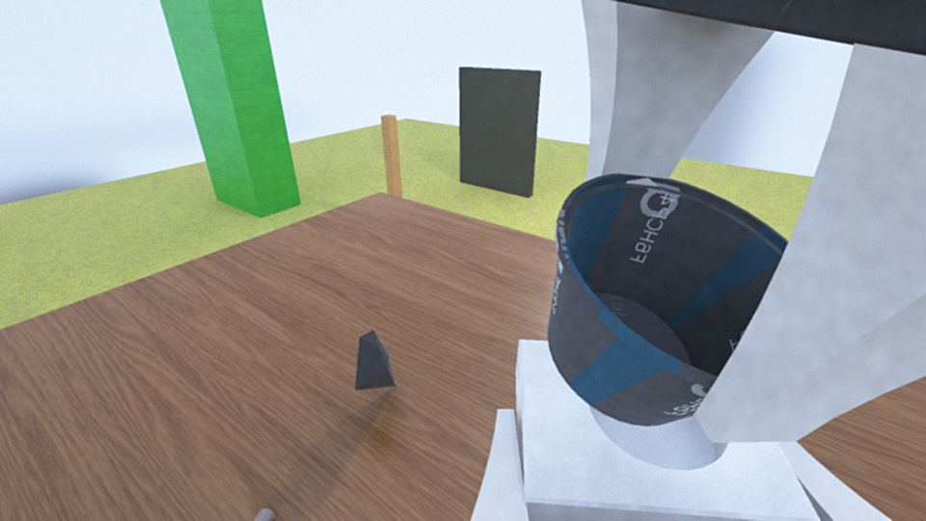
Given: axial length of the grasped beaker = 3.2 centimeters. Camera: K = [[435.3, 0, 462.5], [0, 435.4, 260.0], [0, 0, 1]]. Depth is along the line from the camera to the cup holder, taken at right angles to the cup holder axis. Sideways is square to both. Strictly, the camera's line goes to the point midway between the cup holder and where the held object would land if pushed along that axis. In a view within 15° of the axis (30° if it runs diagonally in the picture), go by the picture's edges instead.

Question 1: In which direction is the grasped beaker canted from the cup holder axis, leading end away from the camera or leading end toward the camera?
Away
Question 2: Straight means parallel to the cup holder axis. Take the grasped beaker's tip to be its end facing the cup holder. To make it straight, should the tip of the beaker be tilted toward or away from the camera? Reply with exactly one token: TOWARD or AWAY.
TOWARD
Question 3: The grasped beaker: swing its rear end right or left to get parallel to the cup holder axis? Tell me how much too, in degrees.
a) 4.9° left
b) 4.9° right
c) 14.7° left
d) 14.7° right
c
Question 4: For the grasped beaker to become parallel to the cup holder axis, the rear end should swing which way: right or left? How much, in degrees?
Left, 14.7°
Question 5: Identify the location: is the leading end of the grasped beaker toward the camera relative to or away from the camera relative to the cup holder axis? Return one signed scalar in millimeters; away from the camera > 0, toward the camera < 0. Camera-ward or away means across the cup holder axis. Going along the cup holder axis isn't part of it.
-13.7
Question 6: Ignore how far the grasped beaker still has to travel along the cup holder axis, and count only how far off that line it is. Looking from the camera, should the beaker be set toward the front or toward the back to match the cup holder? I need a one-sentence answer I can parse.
It should be set toward the back.
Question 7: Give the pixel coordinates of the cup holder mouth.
[655, 405]
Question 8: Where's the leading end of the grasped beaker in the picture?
[620, 351]
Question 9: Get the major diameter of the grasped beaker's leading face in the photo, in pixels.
165 px
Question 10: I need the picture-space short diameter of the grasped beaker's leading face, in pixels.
111 px
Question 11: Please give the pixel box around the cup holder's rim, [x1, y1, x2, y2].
[587, 355, 730, 470]
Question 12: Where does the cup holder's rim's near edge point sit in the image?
[639, 459]
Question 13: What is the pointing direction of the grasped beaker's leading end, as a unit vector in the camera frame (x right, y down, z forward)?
[-0.18, 0.68, 0.71]
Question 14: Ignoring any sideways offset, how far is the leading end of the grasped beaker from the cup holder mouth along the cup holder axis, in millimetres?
27.8 mm
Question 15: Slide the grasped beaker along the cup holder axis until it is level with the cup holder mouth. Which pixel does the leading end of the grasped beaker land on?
[599, 422]
